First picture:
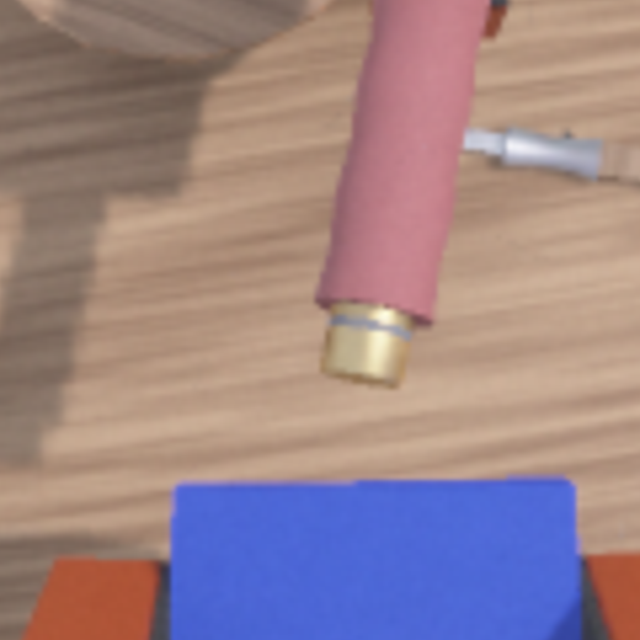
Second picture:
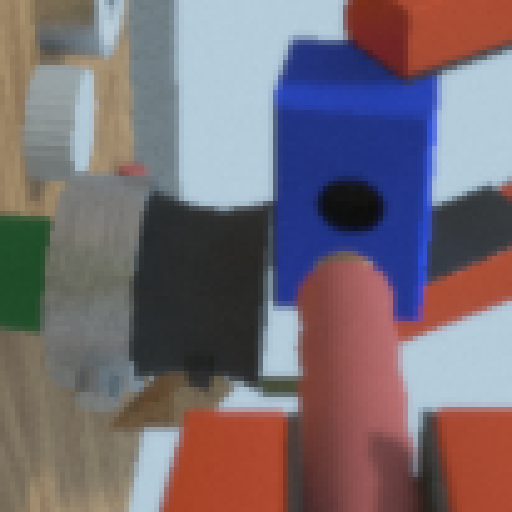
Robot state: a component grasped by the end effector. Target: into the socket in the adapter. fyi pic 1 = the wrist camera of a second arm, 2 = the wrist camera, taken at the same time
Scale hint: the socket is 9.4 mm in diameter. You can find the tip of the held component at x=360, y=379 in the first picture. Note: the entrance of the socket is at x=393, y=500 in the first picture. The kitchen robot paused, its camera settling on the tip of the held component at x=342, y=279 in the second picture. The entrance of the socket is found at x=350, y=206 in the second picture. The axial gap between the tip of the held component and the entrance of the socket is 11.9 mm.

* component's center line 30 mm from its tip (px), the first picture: x=415, y=89
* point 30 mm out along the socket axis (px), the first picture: x=386, y=208
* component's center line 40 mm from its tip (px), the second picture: x=356, y=459
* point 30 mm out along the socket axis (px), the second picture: x=319, y=355
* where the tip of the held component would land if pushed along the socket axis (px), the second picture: x=353, y=224
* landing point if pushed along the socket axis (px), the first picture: x=362, y=500
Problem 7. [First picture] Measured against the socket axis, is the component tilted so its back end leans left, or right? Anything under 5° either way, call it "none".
right
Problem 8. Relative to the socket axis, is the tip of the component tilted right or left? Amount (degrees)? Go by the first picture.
left, 12°
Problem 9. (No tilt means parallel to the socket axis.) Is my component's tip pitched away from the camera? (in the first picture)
Yes.
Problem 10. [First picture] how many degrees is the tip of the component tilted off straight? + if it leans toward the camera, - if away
-8°
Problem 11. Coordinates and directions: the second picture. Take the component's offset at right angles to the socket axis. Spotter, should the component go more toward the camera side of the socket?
Yes
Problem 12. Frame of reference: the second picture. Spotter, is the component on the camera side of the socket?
No
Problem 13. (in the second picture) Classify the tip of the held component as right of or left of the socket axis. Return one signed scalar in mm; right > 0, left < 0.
+0.9
